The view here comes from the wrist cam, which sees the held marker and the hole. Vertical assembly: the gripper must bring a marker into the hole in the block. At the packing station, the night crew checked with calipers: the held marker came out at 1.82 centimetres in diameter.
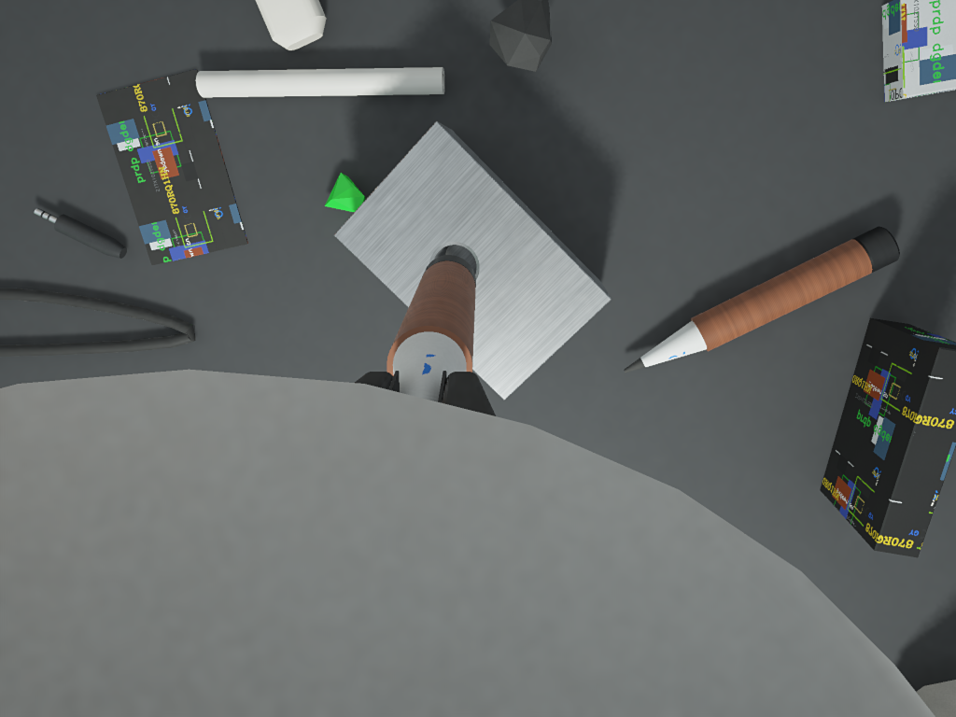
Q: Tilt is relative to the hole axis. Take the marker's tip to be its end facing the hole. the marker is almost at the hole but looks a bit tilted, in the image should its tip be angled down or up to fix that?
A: its tip should be angled down.
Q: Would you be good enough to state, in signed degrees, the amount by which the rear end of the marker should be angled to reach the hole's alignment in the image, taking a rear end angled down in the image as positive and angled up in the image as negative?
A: -3°
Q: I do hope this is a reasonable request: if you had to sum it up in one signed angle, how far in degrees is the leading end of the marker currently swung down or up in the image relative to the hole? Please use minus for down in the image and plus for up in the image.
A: +3°
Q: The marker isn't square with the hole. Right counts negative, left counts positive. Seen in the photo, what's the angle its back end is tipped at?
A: -5°
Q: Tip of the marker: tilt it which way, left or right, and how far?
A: 5° to the right
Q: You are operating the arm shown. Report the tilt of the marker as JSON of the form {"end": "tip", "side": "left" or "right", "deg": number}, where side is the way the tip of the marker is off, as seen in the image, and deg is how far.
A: {"end": "tip", "side": "left", "deg": 5}
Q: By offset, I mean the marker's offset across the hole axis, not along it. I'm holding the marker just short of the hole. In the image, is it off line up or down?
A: up
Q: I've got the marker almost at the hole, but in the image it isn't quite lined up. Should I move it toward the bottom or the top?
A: bottom
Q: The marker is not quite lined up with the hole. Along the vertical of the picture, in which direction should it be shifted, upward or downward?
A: Downward
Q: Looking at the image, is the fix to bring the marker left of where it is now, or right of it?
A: The fix is to bring it left.
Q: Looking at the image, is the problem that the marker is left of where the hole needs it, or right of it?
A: It's right of it.
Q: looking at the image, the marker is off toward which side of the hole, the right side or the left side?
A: the right side
